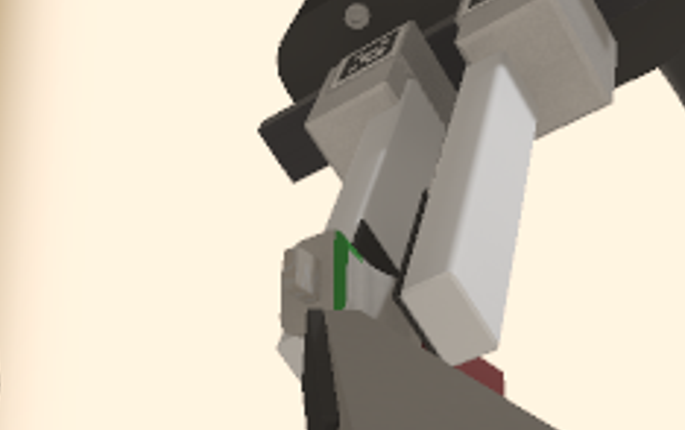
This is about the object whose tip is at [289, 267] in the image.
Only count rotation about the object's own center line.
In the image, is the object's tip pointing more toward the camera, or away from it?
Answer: Toward
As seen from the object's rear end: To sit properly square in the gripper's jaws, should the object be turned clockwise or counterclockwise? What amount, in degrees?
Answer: Clockwise, 7°
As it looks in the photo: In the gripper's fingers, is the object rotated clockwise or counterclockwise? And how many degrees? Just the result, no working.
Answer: Clockwise, 7°
